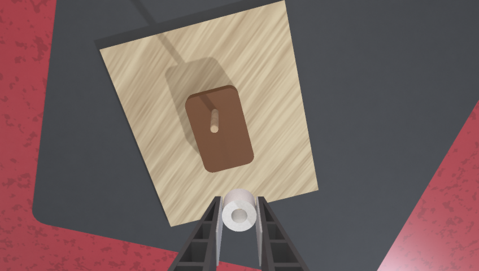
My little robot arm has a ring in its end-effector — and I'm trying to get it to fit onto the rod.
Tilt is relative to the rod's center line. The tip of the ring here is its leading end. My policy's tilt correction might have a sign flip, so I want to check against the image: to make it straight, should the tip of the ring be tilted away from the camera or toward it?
The tip should be tilted toward the camera.
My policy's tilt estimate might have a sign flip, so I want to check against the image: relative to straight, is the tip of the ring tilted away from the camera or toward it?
The tip is tilted away from the camera.
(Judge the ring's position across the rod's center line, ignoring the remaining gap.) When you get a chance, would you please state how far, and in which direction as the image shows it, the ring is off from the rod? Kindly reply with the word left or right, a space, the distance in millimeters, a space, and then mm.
right 13 mm
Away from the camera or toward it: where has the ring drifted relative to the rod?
Away from it
